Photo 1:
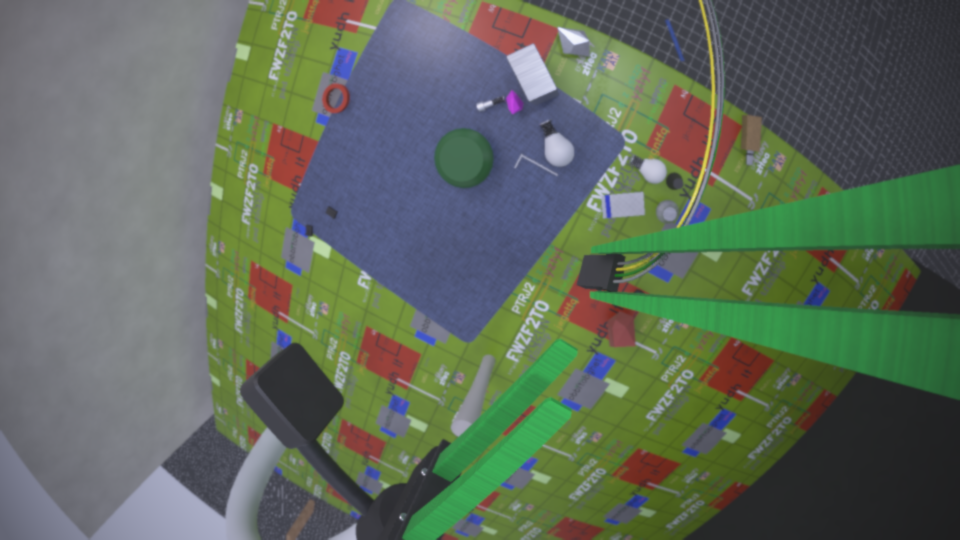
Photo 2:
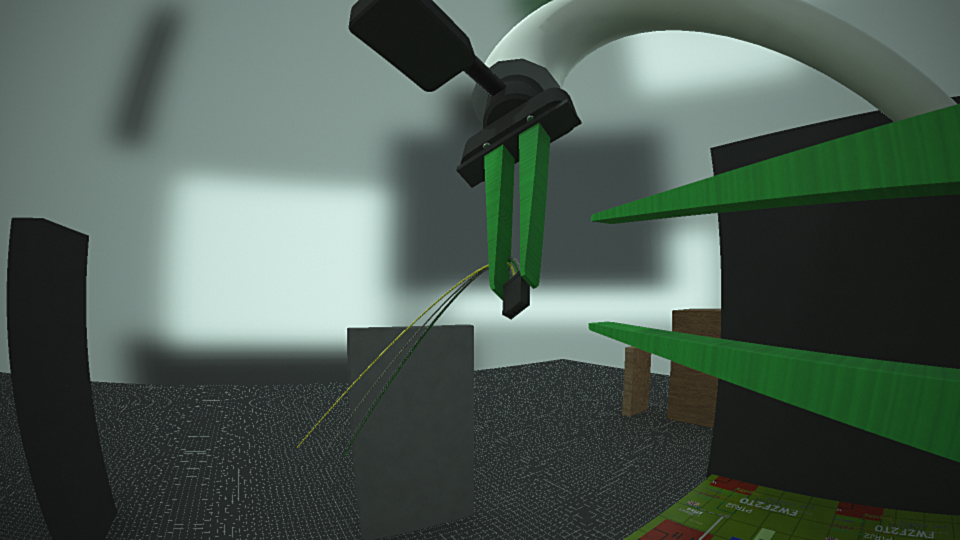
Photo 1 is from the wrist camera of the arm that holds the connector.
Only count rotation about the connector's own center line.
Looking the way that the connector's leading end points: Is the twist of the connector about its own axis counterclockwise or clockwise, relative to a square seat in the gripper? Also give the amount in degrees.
Clockwise, 17°
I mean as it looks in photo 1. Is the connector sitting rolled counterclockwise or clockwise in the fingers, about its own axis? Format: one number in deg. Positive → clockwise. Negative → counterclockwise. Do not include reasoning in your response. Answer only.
17
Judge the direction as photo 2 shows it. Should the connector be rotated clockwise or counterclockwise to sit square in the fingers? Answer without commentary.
Clockwise
